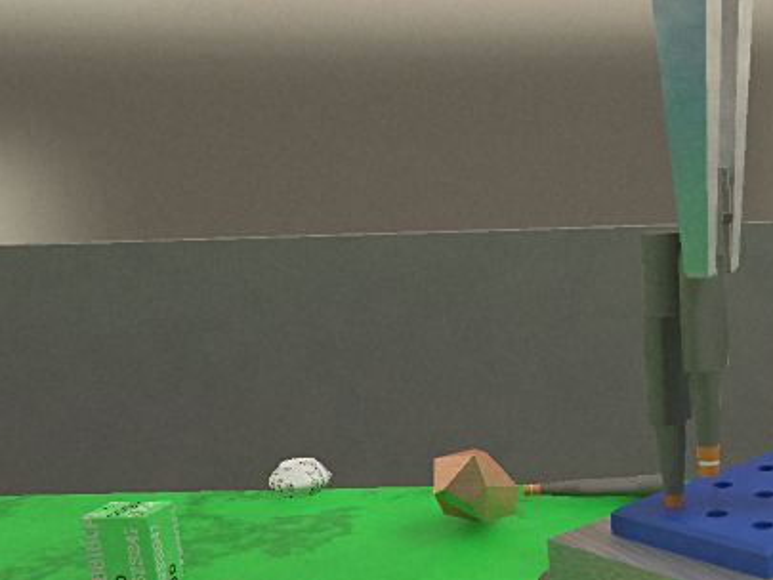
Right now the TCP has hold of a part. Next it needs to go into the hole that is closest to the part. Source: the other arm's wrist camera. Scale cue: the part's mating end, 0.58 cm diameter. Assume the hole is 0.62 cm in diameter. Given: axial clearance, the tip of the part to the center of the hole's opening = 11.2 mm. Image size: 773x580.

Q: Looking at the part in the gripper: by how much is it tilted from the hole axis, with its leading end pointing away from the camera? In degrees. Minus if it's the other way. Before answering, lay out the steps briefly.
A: If it were straight, the part would be seen about 73° from end-on
It's seen about 76° from end-on
Its back end leans 76 - 73 = 3° farther from the camera, so its leading end points closer to the camera
Final answer: -3
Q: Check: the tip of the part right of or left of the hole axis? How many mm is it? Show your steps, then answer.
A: Leading end at (709, 474), hole at (717, 513)
Gap along the axis ≈ 11.2 mm
Pushed straight in, it lands at (710, 513)
Its miss has a component of 6.2 px left
Scale that way ≈ 3.65 px/mm
Offset = 6.2 / 3.65 = 1.7 mm
Final answer: 1.7 mm left
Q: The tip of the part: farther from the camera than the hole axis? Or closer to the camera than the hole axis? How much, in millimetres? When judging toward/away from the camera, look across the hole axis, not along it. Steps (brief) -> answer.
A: Leading end at (709, 474), hole at (717, 513)
Gap along the axis ≈ 11.2 mm
Pushed straight in, it lands at (710, 513)
Its miss has a component of 0.6 px farther from the camera
Scale that way ≈ 1.19 px/mm
Offset = 0.6 / 1.19 = 0.5 mm
Final answer: 0.5 mm farther
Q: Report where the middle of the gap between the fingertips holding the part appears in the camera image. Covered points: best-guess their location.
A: (712, 274)
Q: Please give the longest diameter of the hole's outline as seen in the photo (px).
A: 22
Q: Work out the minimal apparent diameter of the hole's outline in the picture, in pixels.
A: 7
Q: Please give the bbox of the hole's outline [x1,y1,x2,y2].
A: [705, 510, 728, 517]
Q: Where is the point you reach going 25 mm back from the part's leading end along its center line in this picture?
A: (706, 383)
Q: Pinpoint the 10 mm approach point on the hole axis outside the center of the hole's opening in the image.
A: (715, 479)
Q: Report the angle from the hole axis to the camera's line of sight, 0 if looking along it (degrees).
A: 71
